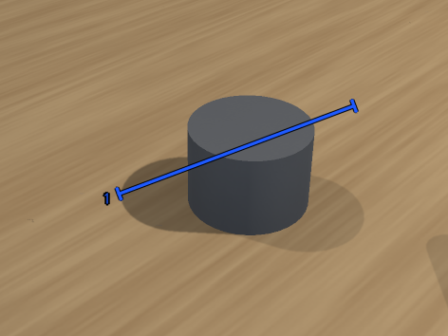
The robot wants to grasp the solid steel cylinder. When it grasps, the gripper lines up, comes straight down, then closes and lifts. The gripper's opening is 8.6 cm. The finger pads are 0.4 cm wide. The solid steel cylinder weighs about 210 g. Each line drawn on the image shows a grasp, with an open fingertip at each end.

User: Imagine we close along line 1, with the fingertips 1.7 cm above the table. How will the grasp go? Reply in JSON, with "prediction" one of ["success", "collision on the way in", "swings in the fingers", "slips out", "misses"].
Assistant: {"prediction": "success"}
